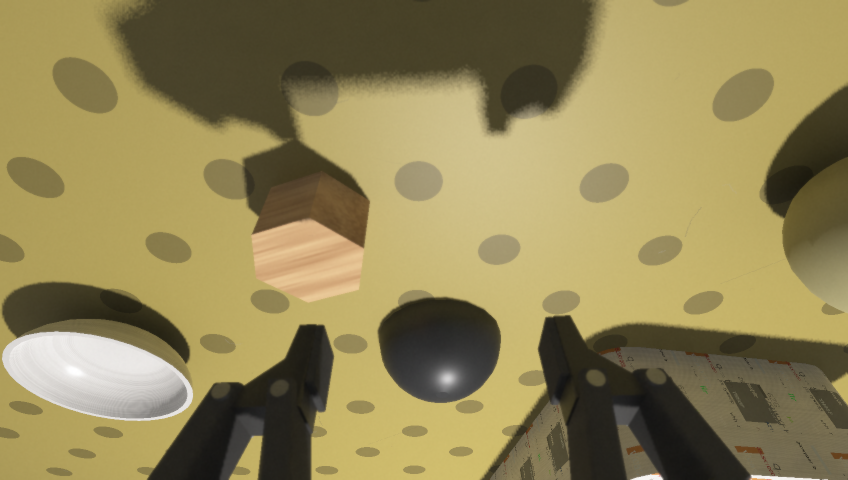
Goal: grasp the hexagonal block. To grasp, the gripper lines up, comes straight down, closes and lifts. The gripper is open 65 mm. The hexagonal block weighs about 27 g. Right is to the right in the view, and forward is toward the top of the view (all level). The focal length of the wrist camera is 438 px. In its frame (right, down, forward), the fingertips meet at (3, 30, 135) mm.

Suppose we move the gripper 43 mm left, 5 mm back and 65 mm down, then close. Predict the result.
It's held firmly, and lifts cleanly.

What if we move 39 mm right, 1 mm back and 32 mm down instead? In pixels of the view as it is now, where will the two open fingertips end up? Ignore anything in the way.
(449, 266) and (628, 260)

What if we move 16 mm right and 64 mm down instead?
(389, 210) and (546, 203)
